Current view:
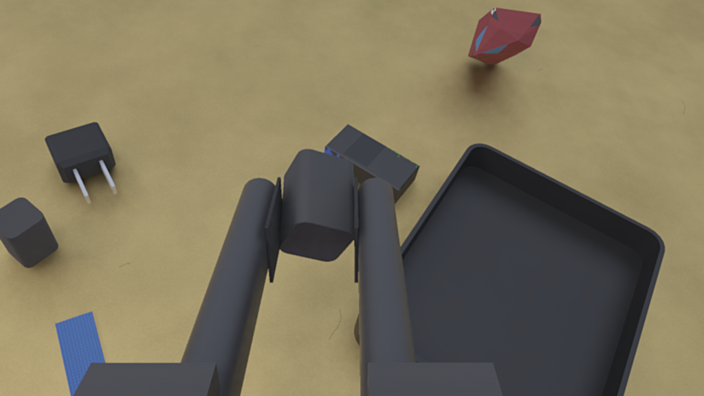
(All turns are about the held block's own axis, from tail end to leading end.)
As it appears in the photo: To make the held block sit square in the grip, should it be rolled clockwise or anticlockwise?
anticlockwise

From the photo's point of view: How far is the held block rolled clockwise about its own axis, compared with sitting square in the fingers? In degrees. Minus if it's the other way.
+26

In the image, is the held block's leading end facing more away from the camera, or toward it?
away

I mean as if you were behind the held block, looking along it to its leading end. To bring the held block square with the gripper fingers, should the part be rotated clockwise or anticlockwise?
anticlockwise
